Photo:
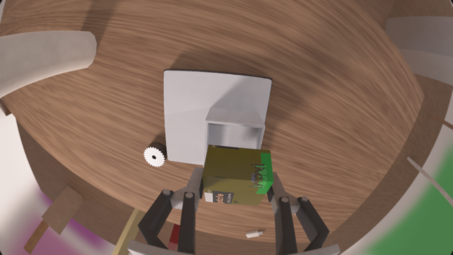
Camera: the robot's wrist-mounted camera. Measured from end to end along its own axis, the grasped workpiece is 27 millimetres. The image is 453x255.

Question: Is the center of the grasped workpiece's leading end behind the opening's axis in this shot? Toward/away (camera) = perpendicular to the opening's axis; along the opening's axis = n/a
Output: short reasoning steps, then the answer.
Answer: Leading end at [236, 164], opening at [232, 149]
Gap along the axis ≈ 21.2 mm
Pushed straight in, it lands at [235, 151]
Its miss has a component of 2.7 px away from the viewer
Scale that way ≈ 0.88 px/mm
Offset = 2.7 / 0.88 = 3.1 mm
So: Yes

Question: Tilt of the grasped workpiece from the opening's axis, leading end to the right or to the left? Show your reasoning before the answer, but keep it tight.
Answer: Leading end at [236, 164]
20 mm back along its center line: [235, 185]
If it were straight, that would be at [237, 180]
The difference has a component of 2.0 px to the left
At about 1.3 px/mm, that's 2.0 / 1.3 = 1.5 mm
Its back end leans asin(1.5 / 20) = 4° that way, so its leading end points to the right
So: Right

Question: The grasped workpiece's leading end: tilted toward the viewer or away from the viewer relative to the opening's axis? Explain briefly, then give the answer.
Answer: If it were straight, the grasped workpiece would be seen about 37° from end-on
It's seen about 56° from end-on
Its back end leans 56 - 37 = 19° away from the viewer, so its leading end points toward the viewer
So: Toward
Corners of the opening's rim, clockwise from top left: [207, 122], [262, 128], [252, 171], [205, 167]
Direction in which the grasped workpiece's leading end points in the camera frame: [0.08, -0.67, 0.73]
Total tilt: 20°
